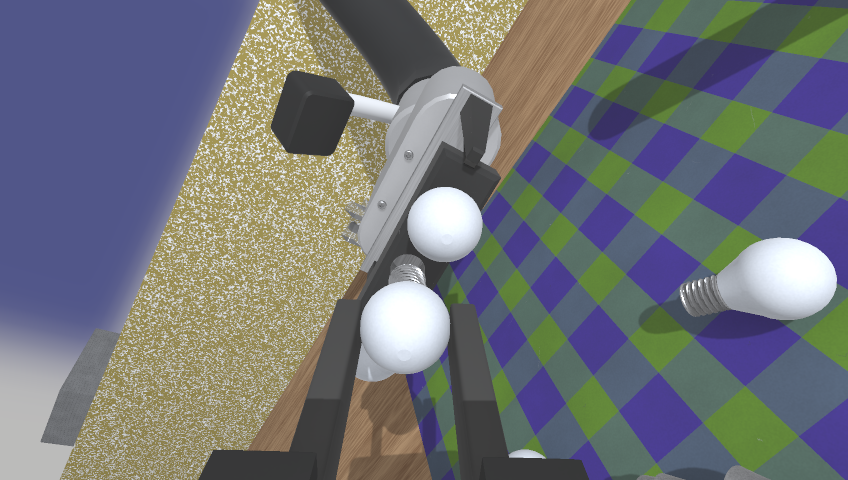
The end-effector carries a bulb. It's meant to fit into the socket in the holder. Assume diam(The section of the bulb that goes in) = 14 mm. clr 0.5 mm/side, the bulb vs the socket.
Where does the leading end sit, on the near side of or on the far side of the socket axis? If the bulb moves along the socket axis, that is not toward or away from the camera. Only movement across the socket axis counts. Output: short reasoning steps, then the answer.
Leading end at (407,279), socket at (407,270)
Gap along the axis ≈ 24.2 mm
Pushed straight in, it lands at (408,252)
Its miss has a component of 17.7 px to the near side
Scale that way ≈ 2.1 px/mm
Offset = 17.7 / 2.1 = 8.4 mm
Final answer: near side
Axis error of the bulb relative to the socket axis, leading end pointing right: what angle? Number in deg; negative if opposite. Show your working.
Leading end at (407,279)
30 mm back along its center line: (405,325)
If it were straight, that would be at (405,325)
The difference has a component of 0.1 px right
At about 3.22 px/mm, that's 0.1 / 3.22 = 0.0 mm
Its tail end leans asin(0.0 / 30) = 0° that way
Final answer: 0
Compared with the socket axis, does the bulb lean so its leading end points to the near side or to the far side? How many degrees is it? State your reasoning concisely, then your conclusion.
If it were straight, the bulb would be seen about 28° from end-on
It's seen about 28° from end-on
Its tail end leans 28 - 28 = 0°
Final answer: 0 deg
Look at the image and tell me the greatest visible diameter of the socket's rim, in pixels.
35 px
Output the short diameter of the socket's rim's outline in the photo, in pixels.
31 px
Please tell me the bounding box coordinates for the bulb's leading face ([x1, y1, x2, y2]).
[389, 263, 425, 295]
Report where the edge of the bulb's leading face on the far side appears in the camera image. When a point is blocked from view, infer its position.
(406,295)
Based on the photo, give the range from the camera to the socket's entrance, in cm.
19.0 cm
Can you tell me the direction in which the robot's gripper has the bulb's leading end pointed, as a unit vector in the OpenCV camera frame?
[-0.02, -0.39, 0.92]
